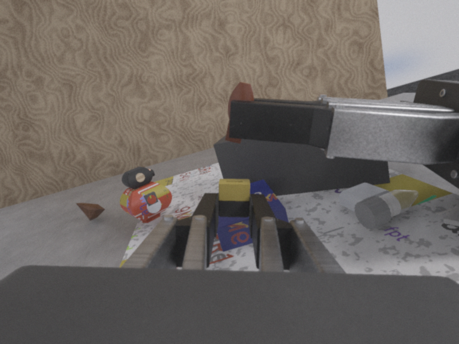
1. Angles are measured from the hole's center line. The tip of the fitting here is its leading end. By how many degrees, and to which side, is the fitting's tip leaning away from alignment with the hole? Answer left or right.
11 degrees, left

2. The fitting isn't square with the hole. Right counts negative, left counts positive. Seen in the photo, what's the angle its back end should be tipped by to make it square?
11°

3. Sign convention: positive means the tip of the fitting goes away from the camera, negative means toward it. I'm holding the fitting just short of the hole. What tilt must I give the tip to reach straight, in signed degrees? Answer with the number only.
-7

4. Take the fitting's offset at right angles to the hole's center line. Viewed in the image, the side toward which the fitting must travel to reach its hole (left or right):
Right
